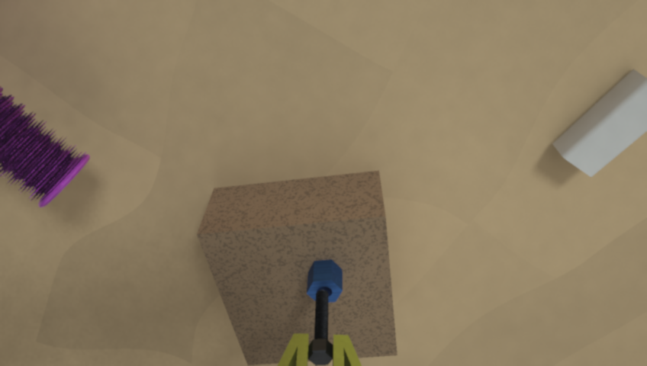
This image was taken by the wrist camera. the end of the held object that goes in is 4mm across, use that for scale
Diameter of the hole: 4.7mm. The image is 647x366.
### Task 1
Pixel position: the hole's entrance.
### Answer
(324, 292)
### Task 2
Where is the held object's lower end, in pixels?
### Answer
(322, 293)
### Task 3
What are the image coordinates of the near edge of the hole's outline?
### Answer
(324, 286)
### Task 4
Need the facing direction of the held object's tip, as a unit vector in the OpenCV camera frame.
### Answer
[0.02, -0.57, 0.82]
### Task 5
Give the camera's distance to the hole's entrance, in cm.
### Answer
14.5 cm
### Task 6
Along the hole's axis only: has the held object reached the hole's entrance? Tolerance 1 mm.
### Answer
yes
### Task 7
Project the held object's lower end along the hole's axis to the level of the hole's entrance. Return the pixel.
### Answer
(322, 293)
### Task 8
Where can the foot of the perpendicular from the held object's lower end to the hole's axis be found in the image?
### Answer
(324, 292)
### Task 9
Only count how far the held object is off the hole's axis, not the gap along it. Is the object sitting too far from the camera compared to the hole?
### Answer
Yes
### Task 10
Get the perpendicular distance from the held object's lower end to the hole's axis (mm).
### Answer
1.0
